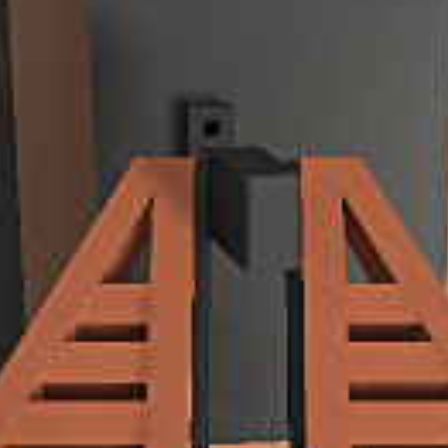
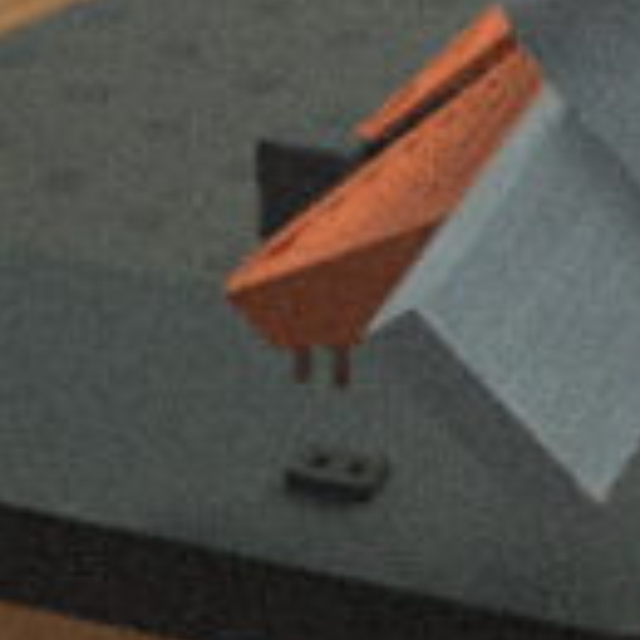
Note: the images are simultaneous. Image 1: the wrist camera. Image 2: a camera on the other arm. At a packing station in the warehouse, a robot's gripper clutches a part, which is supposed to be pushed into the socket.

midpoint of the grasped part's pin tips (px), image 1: [206, 170]
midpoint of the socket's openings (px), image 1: [211, 145]
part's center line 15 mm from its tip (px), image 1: [250, 205]
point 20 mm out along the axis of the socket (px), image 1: [232, 188]
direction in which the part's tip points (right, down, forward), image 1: [-0.28, -0.28, 0.92]
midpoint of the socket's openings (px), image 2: [336, 464]
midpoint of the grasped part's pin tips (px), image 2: [322, 383]
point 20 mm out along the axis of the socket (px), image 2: [308, 261]
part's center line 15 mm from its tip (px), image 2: [315, 214]
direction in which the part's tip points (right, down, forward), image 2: [-0.01, 0.89, 0.45]
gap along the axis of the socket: 0.91 cm
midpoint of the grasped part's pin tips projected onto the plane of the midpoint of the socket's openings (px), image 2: [334, 474]
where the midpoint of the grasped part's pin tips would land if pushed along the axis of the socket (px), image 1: [198, 151]
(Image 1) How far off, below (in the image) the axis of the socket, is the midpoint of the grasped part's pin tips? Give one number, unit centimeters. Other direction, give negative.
0.06
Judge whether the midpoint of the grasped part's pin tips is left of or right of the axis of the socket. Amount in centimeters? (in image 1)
0.14 cm left
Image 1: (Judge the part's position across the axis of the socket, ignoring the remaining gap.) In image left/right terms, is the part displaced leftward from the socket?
Yes
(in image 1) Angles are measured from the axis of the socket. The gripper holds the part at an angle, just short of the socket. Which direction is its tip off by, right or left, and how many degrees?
Left, 10 degrees
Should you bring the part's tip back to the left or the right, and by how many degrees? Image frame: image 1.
The right, 10°
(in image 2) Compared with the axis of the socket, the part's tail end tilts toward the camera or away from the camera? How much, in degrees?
8° away
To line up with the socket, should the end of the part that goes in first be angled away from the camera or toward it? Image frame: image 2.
away
